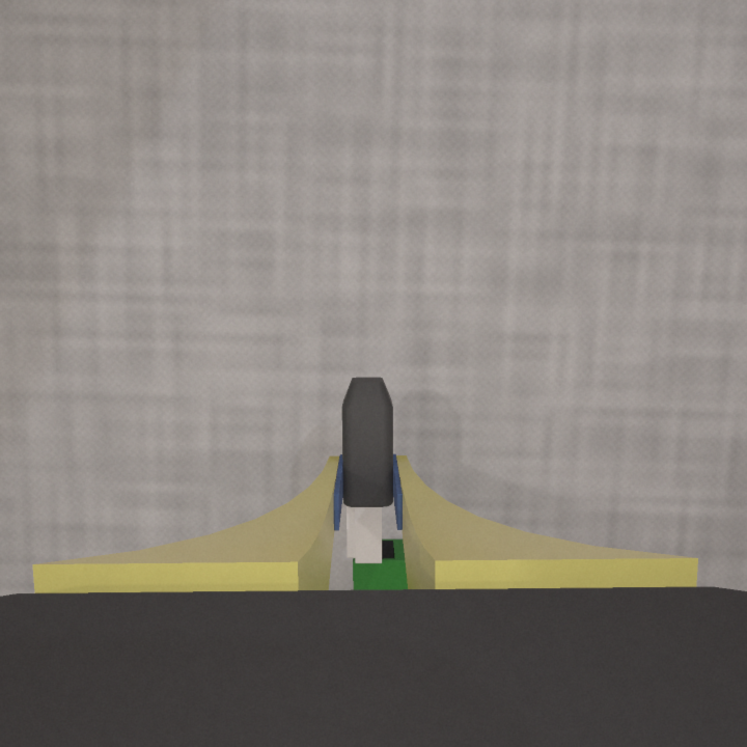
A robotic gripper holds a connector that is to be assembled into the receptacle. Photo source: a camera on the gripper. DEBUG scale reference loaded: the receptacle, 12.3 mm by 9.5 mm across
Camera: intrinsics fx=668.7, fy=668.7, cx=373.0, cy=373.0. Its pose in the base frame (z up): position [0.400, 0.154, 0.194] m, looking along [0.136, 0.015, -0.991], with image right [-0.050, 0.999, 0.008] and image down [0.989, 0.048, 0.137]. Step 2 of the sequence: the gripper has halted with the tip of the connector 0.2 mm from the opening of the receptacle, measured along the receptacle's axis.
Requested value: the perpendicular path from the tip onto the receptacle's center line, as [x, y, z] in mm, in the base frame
[-0.2, 3.1, -3.6]
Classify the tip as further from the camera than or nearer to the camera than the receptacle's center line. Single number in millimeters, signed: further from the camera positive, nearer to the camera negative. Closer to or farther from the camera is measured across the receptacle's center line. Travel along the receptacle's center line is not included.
-3.6
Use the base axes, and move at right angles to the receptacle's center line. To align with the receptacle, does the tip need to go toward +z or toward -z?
-z
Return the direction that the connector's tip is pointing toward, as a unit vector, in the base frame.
[1.00, 0.06, 0.00]
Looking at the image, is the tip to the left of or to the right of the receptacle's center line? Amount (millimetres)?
Left, 3.1 mm
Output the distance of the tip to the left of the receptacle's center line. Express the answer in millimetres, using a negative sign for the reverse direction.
3.1
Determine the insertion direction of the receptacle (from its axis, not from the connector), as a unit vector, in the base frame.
[1.00, 0.06, 0.00]
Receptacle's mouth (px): (380, 549)
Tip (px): (368, 554)
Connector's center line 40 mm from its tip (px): (367, 402)
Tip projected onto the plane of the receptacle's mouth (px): (368, 555)
